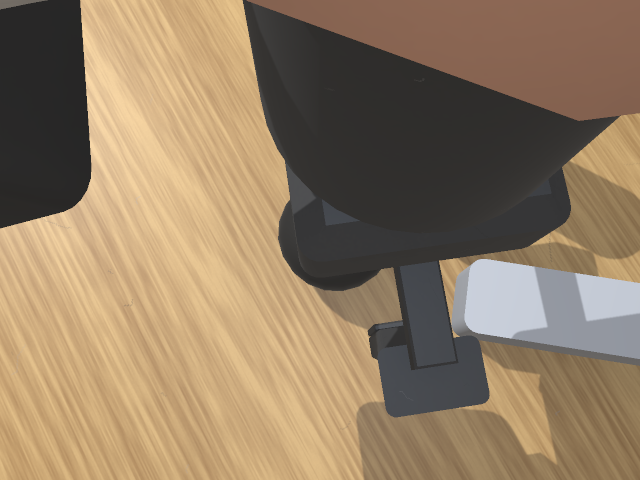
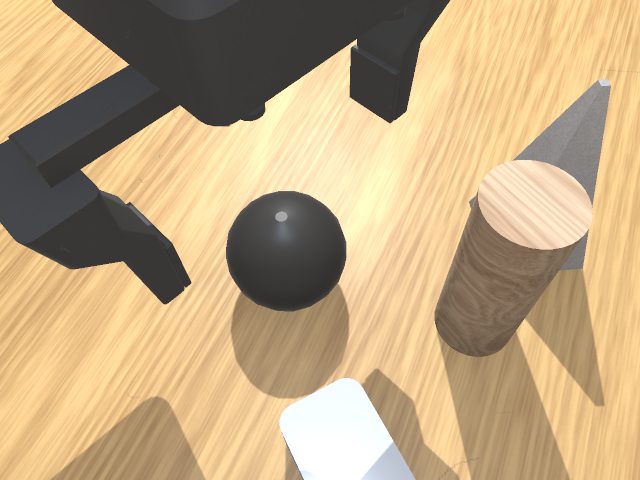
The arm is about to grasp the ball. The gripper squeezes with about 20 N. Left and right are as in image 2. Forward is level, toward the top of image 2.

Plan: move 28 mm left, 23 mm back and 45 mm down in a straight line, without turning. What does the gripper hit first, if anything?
The ball
